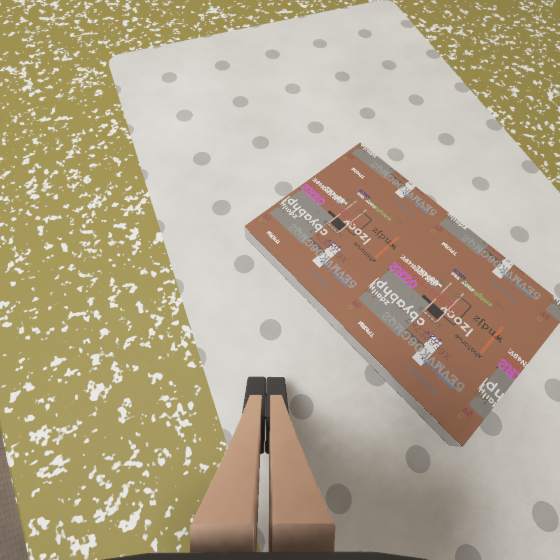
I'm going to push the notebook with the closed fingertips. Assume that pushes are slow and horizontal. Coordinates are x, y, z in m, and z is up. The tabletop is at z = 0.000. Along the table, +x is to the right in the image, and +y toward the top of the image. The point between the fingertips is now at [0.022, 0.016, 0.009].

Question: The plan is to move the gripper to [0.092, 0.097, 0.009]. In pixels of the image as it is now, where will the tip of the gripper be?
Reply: [389, 245]

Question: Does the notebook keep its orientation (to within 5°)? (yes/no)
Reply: no
